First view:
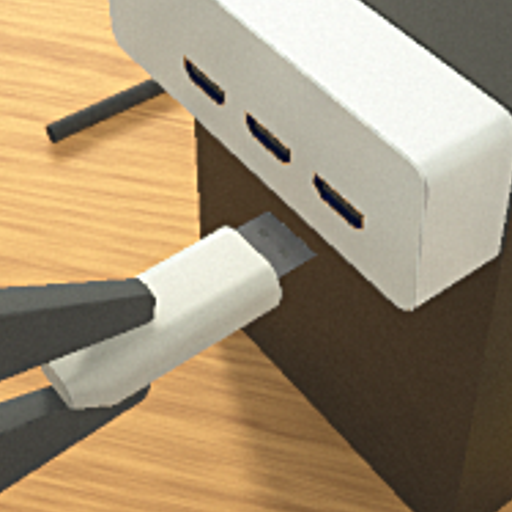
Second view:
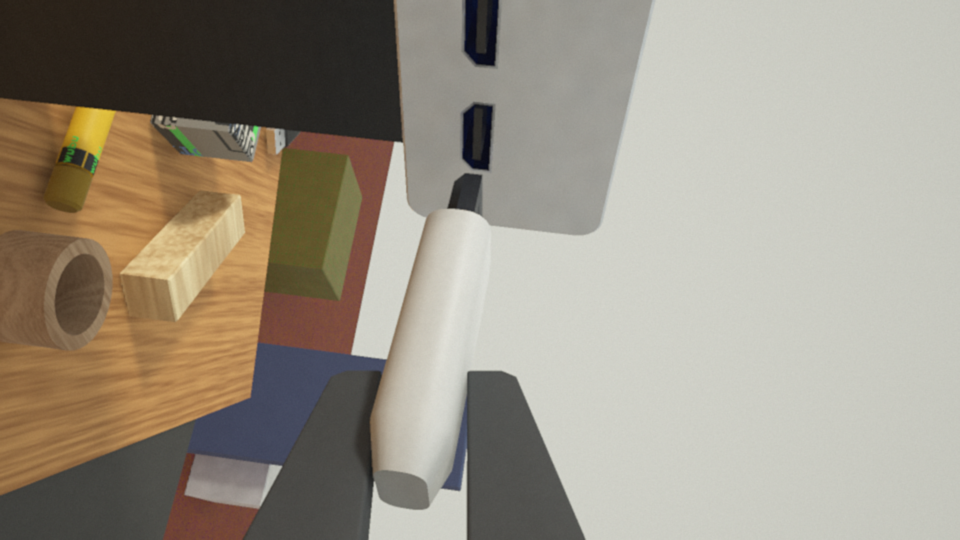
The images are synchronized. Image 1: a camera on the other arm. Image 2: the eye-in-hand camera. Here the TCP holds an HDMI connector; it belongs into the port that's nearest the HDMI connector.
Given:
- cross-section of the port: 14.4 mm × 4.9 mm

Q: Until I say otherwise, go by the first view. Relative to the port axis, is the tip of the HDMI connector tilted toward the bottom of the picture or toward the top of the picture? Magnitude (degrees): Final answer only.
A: Up, 1°

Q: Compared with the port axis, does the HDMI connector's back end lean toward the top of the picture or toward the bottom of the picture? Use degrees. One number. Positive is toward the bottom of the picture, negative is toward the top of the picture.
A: 1

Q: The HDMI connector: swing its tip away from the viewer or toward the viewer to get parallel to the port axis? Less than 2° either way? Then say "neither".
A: neither

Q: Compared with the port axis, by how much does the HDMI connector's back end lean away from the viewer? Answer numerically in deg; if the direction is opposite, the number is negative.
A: 1

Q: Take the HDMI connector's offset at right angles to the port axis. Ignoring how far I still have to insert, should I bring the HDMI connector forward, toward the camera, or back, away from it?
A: I should bring it back.

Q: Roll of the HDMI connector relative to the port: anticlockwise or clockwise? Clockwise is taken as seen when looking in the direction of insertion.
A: Anticlockwise

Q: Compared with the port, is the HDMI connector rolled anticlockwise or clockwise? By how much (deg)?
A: Anticlockwise, 2°
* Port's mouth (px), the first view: (338, 203)
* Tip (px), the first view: (293, 240)
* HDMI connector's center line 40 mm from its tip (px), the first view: (100, 353)
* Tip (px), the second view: (468, 203)
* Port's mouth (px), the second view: (476, 138)
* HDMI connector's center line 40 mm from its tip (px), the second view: (417, 427)
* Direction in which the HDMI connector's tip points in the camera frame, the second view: [0.16, -0.77, 0.62]
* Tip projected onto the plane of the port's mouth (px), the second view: (479, 150)
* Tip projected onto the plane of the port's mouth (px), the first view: (347, 210)

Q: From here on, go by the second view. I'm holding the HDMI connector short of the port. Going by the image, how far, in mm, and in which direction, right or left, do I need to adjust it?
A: 0.8 mm, left

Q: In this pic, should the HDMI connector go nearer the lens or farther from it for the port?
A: Nearer

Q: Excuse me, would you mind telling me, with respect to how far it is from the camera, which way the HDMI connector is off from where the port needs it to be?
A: Too far from the camera
